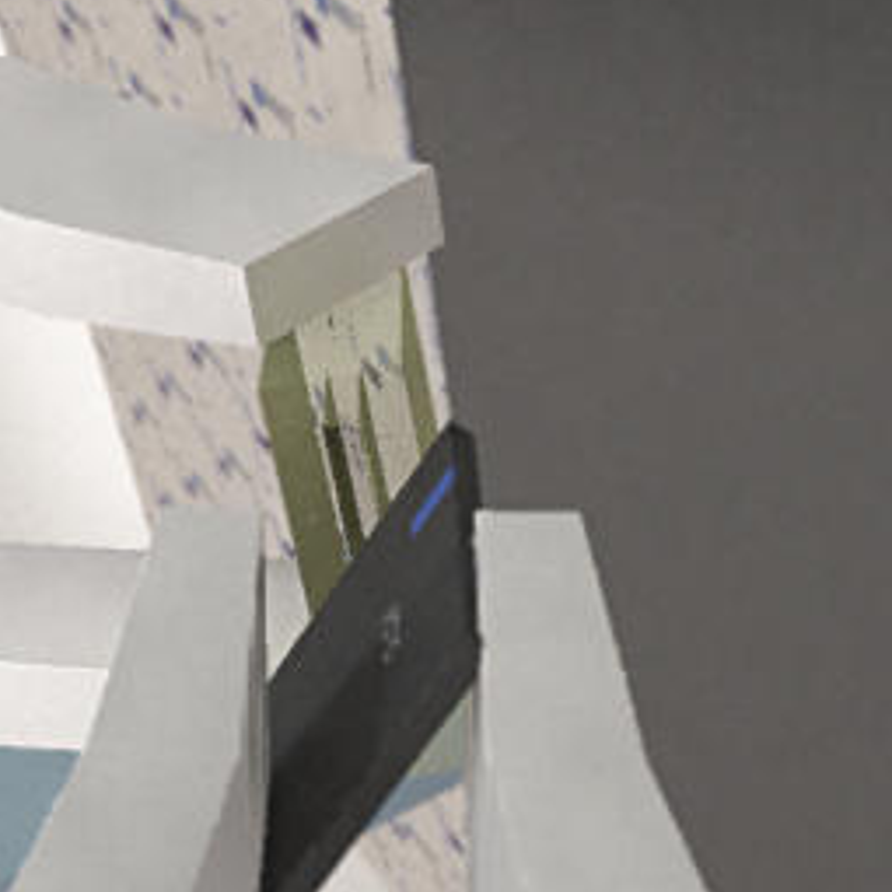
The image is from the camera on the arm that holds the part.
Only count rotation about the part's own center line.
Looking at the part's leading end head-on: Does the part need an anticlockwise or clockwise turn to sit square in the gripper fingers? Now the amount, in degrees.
31.2° clockwise
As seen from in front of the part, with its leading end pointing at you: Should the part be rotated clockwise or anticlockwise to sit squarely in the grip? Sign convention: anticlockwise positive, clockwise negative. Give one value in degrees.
-31.2
